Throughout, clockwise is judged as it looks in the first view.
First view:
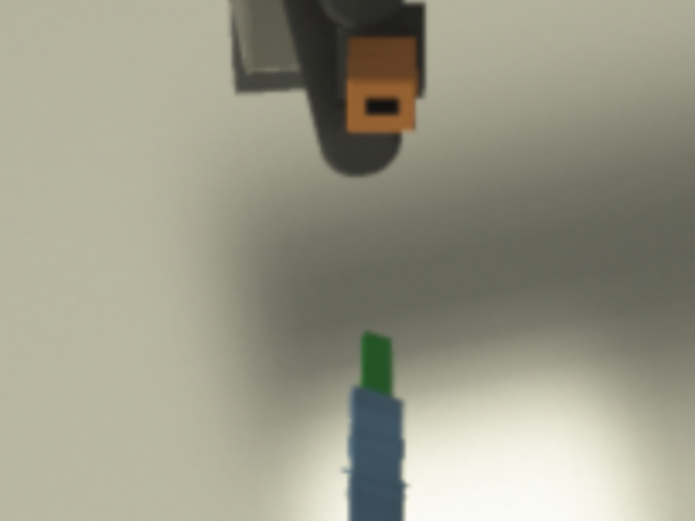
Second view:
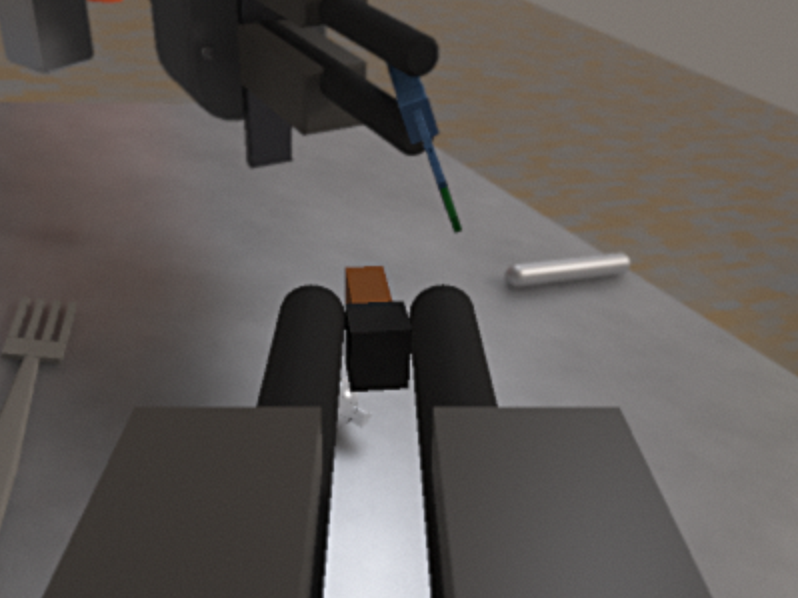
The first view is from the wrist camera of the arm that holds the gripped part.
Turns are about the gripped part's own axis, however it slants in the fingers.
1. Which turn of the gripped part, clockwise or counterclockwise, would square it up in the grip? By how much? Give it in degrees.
counterclockwise, 19.7°
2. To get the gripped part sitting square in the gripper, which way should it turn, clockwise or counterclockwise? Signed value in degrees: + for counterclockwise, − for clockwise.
19.7
